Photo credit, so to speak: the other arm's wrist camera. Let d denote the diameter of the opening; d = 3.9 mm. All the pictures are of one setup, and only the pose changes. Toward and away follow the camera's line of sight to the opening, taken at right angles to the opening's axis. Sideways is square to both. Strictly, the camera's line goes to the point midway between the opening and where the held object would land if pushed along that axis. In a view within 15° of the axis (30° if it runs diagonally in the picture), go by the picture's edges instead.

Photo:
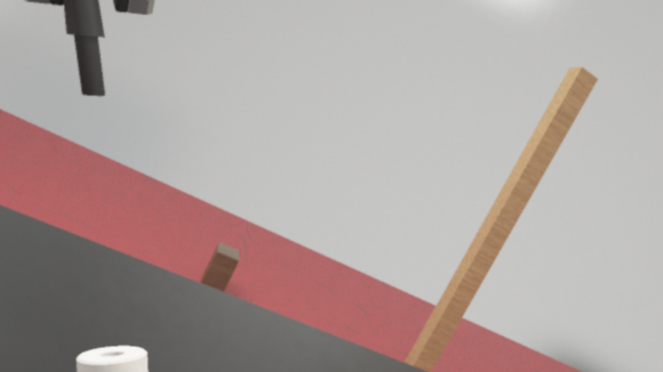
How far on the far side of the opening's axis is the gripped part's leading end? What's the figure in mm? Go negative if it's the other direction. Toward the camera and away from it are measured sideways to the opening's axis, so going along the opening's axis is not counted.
+3
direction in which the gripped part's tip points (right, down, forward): [-0.07, 0.93, 0.35]
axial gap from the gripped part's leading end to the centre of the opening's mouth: 46 mm

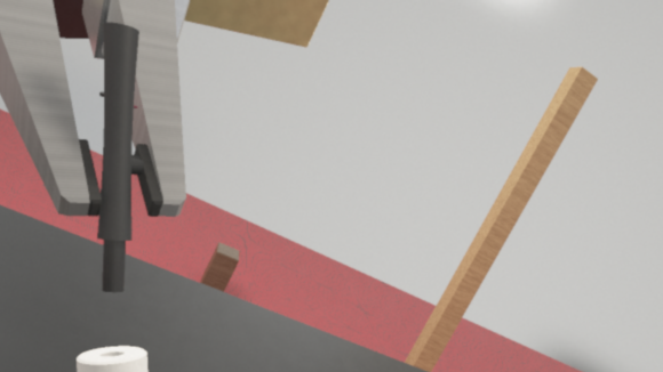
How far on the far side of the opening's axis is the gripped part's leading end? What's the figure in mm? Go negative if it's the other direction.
+3
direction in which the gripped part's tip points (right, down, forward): [-0.09, 0.99, 0.11]
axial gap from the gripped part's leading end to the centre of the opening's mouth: 11 mm

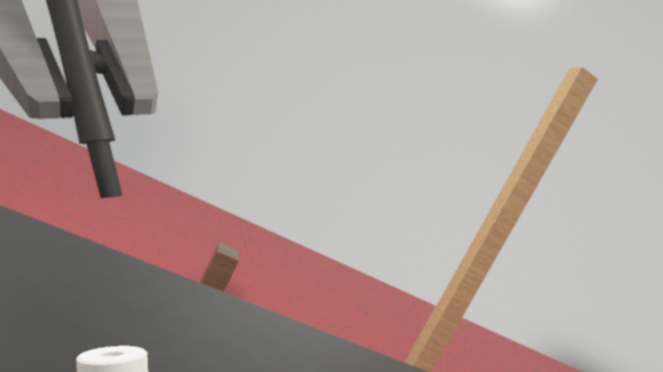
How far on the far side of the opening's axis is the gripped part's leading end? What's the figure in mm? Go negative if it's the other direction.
0
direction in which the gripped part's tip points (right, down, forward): [0.14, 0.97, 0.20]
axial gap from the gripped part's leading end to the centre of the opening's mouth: 29 mm

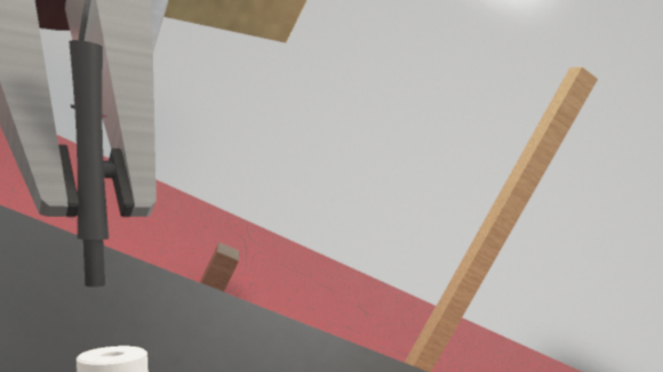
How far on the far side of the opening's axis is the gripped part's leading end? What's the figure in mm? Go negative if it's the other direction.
+18
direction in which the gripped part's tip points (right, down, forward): [-0.05, 0.99, 0.14]
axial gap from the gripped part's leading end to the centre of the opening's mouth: 10 mm

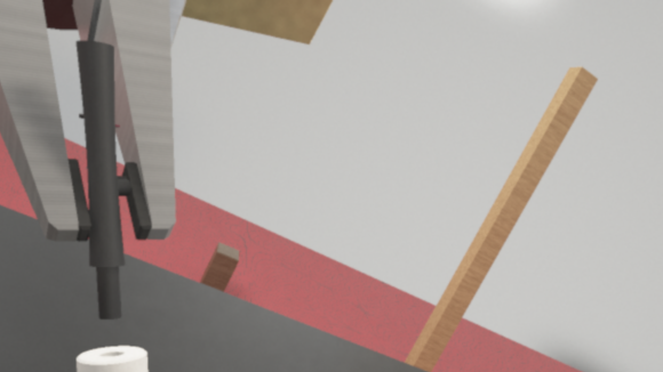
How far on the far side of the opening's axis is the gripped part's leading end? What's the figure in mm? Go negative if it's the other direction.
0
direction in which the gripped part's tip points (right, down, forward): [-0.04, 0.99, 0.15]
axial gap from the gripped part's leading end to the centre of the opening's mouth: 7 mm
